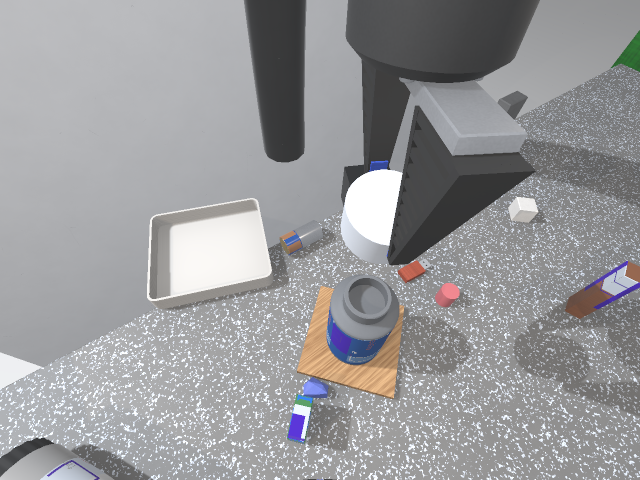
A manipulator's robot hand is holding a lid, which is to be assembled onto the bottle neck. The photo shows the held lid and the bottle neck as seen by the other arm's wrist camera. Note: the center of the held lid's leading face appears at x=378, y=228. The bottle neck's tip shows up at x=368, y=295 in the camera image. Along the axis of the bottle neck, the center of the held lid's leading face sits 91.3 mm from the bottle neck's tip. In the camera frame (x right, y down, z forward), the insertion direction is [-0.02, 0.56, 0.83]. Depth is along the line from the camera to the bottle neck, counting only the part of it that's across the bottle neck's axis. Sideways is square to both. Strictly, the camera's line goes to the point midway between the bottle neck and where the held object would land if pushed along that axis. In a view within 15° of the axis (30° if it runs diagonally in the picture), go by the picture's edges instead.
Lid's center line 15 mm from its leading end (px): x=384, y=215
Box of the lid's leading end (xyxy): [340, 195, 416, 264]
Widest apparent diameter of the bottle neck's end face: 47 px
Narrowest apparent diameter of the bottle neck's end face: 42 px
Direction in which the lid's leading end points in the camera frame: [-0.03, 0.41, 0.91]
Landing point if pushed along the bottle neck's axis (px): x=358, y=295
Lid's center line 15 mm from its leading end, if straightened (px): x=383, y=211
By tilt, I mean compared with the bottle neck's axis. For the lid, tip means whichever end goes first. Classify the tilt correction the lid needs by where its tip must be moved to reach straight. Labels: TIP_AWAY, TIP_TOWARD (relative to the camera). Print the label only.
TIP_TOWARD
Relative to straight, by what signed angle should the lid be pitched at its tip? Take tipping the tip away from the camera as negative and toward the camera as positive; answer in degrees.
+9°
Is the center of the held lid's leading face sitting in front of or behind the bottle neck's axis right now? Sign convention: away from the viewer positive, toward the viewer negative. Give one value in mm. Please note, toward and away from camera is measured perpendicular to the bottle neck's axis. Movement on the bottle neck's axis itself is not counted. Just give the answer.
-3
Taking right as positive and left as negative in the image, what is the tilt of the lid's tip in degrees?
-4°
